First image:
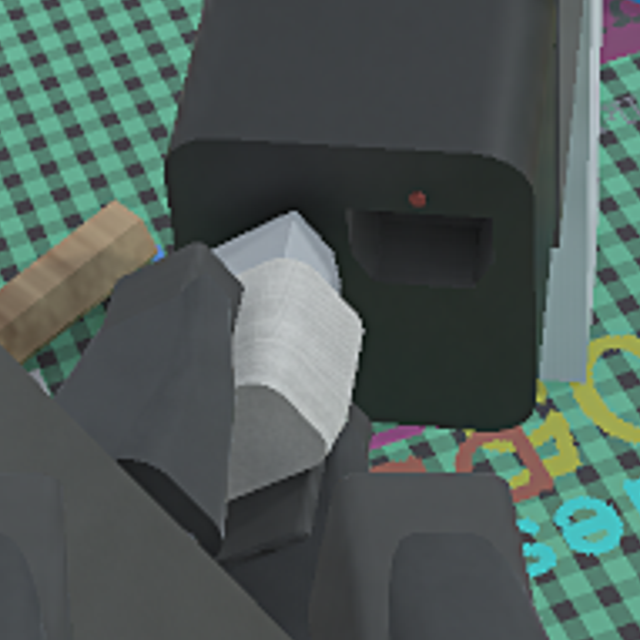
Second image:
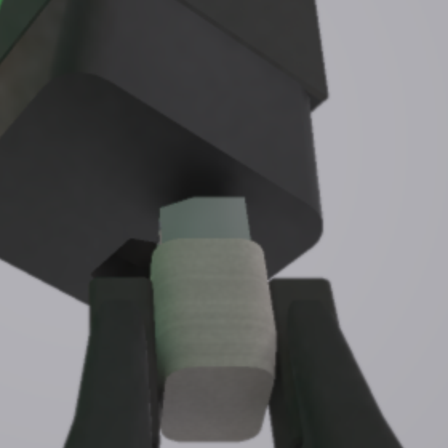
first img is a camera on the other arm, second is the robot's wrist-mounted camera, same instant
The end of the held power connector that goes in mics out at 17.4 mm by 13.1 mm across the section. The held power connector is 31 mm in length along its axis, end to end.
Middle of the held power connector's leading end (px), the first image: (271, 269)
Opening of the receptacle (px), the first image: (420, 249)
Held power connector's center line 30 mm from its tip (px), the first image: (232, 437)
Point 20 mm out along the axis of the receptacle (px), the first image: (402, 374)
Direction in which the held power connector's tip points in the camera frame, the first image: [0.26, -0.61, 0.75]
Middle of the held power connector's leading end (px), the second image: (198, 231)
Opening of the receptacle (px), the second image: (140, 273)
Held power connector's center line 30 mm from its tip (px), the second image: (214, 398)
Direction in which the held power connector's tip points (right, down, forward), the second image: [0.00, -0.71, 0.70]
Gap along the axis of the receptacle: 3.8 mm
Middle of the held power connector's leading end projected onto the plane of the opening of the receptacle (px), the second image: (198, 214)
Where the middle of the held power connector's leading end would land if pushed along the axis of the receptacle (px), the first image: (276, 246)
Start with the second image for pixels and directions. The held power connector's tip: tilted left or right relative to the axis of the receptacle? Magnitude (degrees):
Left, 6.0°
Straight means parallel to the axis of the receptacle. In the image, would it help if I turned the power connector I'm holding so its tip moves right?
Yes
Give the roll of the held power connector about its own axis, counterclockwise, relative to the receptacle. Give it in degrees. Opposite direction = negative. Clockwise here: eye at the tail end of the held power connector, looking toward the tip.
34.4
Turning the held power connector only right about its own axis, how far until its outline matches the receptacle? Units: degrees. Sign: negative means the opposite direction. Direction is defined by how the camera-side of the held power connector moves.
34.4
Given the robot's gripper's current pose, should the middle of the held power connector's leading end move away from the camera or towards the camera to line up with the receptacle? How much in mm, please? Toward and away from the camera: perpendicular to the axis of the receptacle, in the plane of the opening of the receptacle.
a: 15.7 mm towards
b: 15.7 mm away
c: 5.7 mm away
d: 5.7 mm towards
b
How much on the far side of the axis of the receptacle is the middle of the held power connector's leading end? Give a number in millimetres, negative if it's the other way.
-15.7
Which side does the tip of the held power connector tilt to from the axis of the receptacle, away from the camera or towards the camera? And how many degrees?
Towards, 4.5°
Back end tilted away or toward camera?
away
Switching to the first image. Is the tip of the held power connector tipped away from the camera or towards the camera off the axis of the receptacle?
Away
